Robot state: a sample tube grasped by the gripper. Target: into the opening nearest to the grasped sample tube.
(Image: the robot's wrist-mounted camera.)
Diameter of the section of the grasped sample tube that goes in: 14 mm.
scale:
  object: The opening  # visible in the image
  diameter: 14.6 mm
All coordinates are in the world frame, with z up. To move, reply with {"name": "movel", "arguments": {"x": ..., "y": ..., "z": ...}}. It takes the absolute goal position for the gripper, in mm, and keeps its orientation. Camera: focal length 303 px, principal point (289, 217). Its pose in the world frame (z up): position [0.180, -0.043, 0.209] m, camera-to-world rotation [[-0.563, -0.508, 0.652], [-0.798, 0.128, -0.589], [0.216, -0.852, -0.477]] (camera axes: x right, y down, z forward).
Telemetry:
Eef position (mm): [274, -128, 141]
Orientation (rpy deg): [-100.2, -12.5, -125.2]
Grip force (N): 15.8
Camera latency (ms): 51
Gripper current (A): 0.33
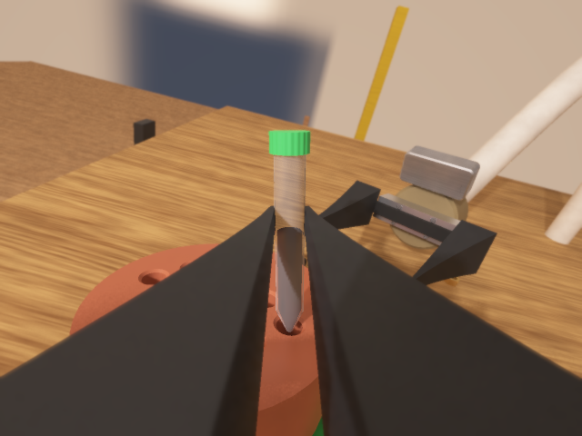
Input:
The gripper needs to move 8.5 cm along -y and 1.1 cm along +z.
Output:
{"name": "movel", "arguments": {"x": 274, "y": -213, "z": 152}}
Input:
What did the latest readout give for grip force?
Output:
15.8 N
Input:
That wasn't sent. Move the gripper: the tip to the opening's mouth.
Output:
{"name": "movel", "arguments": {"x": 278, "y": -131, "z": 140}}
